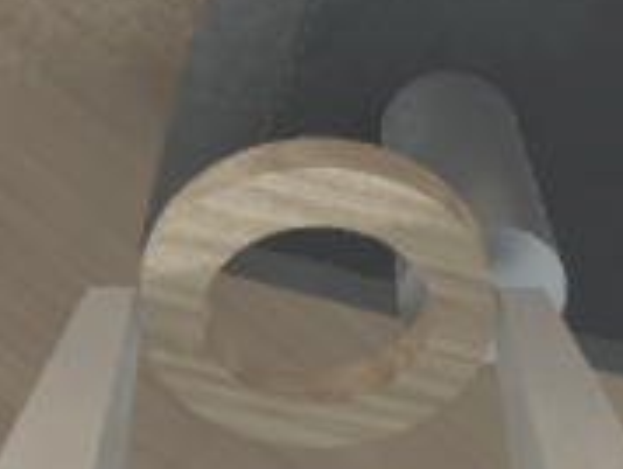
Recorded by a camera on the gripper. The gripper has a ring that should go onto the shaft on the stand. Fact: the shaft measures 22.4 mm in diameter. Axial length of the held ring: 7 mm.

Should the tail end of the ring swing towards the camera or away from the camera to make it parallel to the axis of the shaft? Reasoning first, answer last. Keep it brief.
If it were straight, the ring would be seen about 34° from end-on
It's seen about 38° from end-on
Its tail end leans 38 - 34 = 4° away from the camera, so its leading end points towards the camera
Answer: towards
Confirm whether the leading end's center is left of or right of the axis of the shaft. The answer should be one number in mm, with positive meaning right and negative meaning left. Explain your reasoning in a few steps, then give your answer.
Leading end at [316, 286], shaft at [483, 296]
Gap along the axis ≈ 1.5 mm
Pushed straight on, it lands at [316, 280]
Its miss has a component of 164.3 px left
Scale that way ≈ 7.59 px/mm
Offset = 164.3 / 7.59 = 21.6 mm
Answer: -21.6
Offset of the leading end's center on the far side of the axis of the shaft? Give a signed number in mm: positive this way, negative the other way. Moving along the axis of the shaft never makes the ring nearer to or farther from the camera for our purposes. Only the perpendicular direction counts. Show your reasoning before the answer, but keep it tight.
Leading end at [316, 286], shaft at [483, 296]
Gap along the axis ≈ 1.5 mm
Pushed straight on, it lands at [316, 280]
Its miss has a component of 35.0 px towards the camera
Scale that way ≈ 6.25 px/mm
Offset = 35.0 / 6.25 = 5.6 mm
Answer: -5.6
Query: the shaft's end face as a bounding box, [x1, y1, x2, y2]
[399, 225, 566, 363]
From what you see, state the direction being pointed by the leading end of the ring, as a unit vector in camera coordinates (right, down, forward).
[0.00, -0.62, 0.79]
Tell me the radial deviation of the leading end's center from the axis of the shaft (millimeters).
22.4 mm
